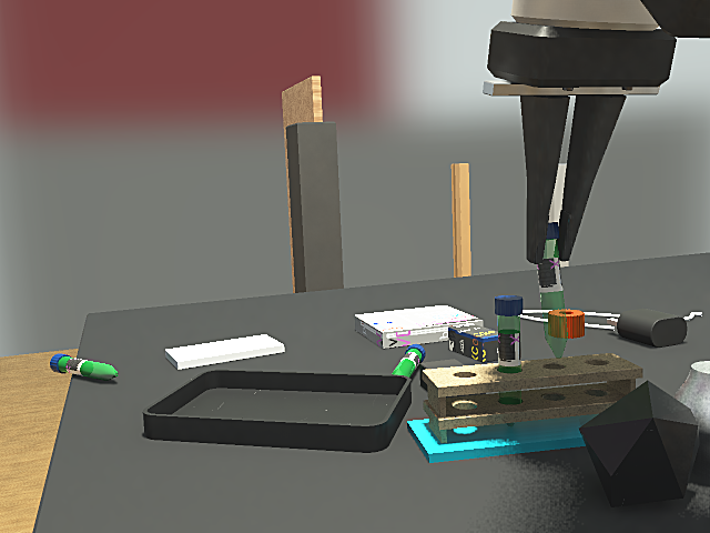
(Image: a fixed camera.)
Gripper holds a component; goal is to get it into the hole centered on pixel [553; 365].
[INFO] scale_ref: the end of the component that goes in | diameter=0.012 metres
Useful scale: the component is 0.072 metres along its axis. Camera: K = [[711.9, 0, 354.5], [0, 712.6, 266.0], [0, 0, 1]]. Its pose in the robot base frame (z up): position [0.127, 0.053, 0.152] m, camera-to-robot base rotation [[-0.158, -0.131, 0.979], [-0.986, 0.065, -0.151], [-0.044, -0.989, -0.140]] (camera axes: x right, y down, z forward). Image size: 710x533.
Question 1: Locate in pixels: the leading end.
(559, 357)

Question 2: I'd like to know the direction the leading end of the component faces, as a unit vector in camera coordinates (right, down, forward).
[0.11, 0.99, -0.03]

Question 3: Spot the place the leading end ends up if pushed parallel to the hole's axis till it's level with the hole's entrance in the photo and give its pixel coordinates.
(559, 371)

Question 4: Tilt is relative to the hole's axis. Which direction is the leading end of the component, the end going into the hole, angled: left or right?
right

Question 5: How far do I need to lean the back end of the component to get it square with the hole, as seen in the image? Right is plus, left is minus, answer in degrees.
6°

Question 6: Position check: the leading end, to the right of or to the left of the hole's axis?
right

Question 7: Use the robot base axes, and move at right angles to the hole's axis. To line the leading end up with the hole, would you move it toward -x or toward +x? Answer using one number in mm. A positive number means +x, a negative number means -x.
11.1

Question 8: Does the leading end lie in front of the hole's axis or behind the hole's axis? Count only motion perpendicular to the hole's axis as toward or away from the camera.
in front

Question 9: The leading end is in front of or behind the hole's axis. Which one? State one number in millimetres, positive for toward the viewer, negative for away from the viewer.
10.9

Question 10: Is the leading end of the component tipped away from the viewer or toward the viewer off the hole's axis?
toward

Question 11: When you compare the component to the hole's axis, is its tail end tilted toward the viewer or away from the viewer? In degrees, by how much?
away, 8°

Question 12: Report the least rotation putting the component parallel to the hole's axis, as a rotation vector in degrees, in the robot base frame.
[2, -10, 0]

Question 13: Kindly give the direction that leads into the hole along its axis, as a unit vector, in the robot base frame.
[0.00, 0.00, -1.00]
